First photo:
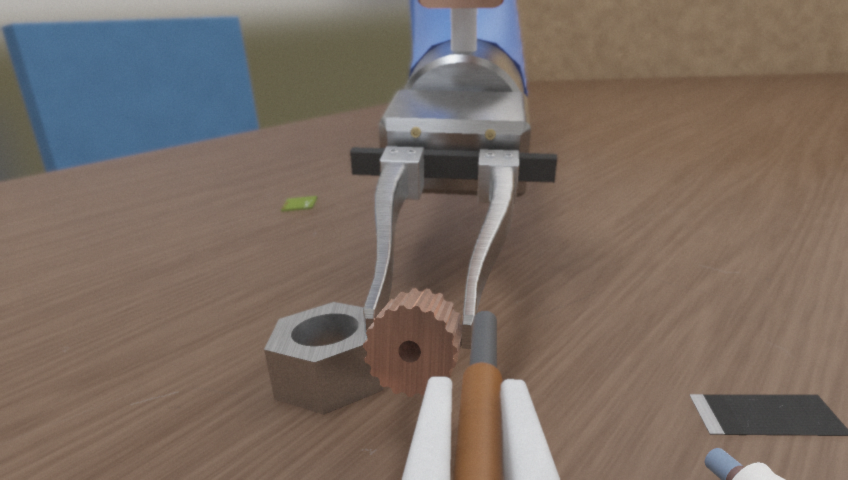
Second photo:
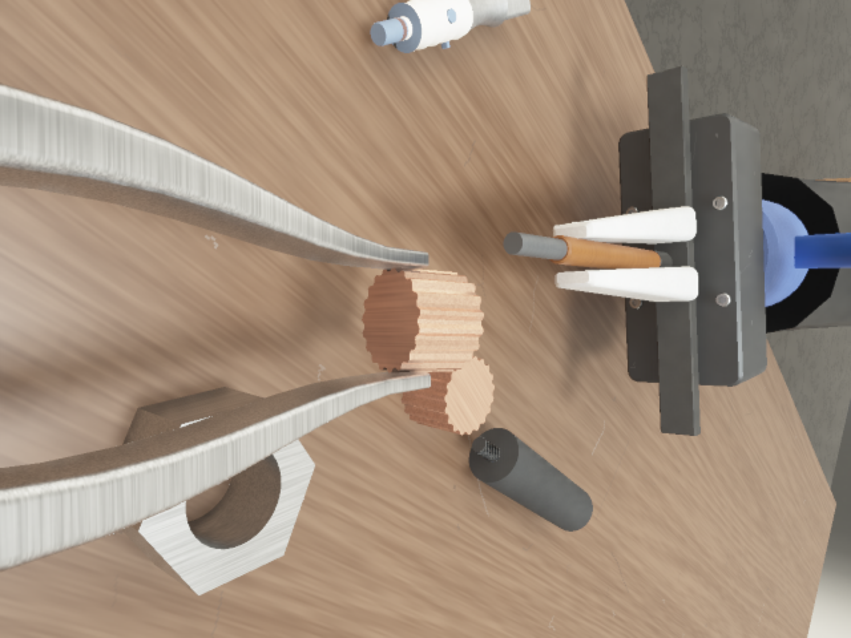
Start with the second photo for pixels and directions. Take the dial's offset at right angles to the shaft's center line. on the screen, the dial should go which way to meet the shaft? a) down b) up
b
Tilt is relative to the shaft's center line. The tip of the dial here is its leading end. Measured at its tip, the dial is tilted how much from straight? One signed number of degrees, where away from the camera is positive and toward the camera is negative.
-13°
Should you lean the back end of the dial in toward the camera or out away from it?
toward
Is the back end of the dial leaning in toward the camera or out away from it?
away
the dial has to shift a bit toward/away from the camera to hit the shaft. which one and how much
toward, 12.6 mm
